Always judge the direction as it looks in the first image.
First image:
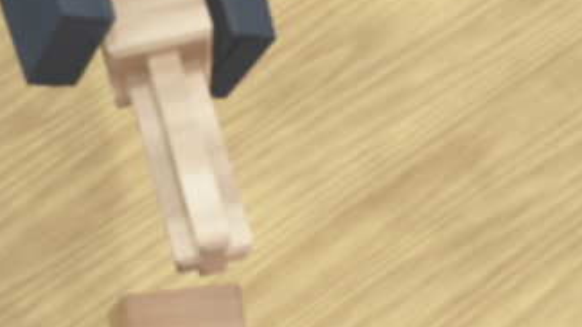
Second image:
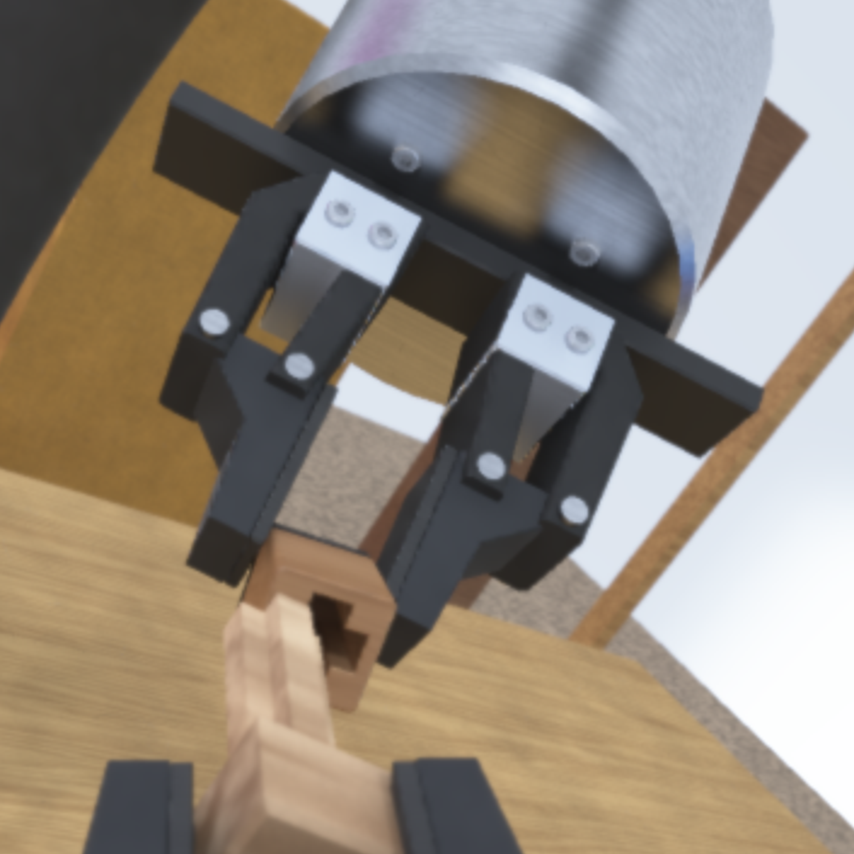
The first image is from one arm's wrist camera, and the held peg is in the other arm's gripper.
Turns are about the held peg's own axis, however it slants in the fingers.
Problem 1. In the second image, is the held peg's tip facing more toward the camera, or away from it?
away
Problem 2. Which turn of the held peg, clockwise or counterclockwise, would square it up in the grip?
clockwise
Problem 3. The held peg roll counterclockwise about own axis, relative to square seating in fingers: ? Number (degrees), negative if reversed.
28
